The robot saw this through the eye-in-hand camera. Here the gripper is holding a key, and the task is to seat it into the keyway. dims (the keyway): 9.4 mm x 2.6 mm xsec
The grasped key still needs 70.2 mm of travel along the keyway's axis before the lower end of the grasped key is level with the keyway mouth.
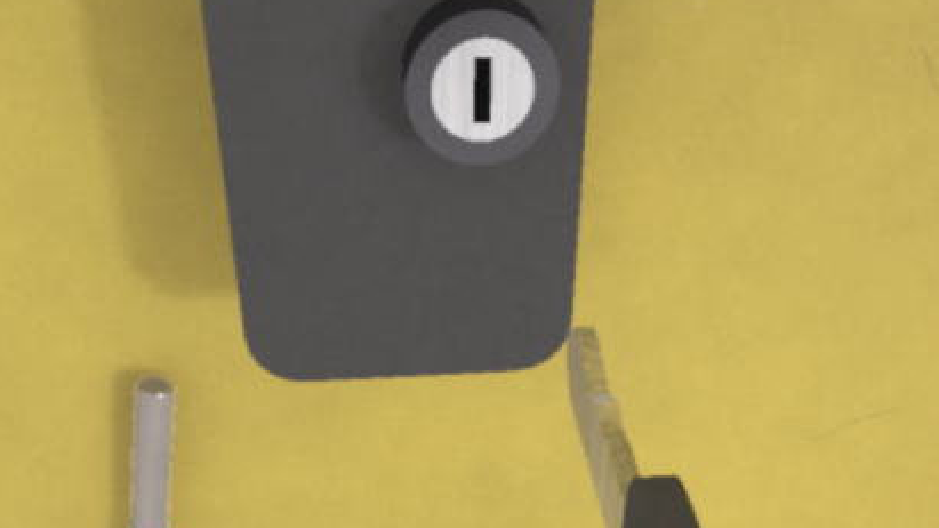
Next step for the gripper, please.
Shift the key 2.2 mm left and 0.6 mm away from the camera. Then guide it straight in.
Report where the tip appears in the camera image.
(576, 342)
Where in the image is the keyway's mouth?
(482, 90)
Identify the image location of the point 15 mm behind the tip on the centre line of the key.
(604, 431)
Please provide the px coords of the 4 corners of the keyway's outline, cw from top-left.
(473, 57), (492, 56), (491, 122), (473, 123)
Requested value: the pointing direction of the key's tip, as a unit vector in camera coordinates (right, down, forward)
[-0.06, -0.64, 0.77]
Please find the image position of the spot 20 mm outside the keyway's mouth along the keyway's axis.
(498, 147)
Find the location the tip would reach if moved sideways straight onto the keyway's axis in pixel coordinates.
(555, 354)
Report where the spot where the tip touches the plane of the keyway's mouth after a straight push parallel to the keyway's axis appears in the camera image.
(496, 81)
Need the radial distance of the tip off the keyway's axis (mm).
2.3
